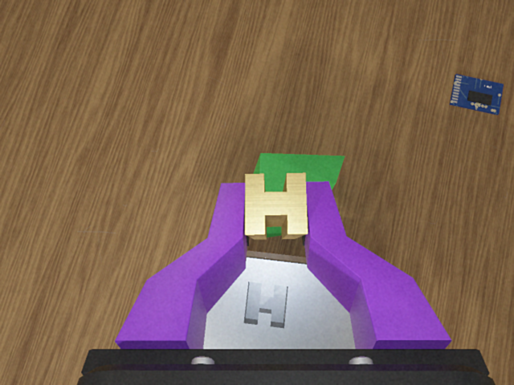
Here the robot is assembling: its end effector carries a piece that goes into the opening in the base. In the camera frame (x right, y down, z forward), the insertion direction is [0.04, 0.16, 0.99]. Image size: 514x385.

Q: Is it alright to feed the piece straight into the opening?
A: Not yet. Turn the piece 7.1° clockwise, as seen from its tail end. Move the piece 4.0 mm to the left and 41.0 mm toward the bottom of the picture. Then slide it straight in.
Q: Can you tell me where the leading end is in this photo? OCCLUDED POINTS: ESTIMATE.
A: (273, 219)
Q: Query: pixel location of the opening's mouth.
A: (266, 304)
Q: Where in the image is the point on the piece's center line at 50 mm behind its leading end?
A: (275, 206)
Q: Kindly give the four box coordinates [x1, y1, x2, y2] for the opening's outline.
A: [243, 282, 288, 327]
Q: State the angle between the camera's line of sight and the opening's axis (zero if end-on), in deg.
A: 8.8°
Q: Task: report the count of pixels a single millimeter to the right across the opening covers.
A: 2.0
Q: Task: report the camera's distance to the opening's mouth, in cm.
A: 17.8 cm
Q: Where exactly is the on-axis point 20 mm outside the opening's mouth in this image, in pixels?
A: (265, 312)
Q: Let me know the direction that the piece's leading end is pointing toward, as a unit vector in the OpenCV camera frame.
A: [0.04, 0.16, 0.99]
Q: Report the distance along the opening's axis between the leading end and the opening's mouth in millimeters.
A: Unclear from nearly end-on: probably 0 to 18 mm. A look from the side would help.
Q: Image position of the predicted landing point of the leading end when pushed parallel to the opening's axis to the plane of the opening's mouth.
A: (273, 221)
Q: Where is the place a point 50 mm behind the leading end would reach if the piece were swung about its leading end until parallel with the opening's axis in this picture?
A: (275, 206)
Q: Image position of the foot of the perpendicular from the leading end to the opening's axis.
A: (265, 308)
